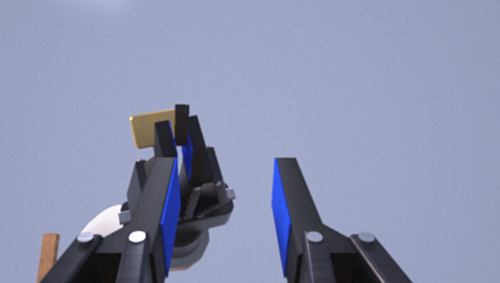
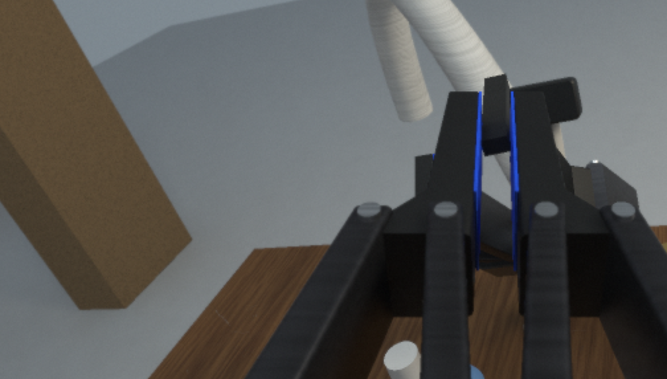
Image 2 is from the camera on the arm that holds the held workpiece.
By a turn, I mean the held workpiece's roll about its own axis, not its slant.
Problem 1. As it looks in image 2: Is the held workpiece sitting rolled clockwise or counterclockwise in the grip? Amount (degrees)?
counterclockwise, 14°

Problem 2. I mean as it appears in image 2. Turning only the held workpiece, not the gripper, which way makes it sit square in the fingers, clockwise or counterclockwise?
clockwise
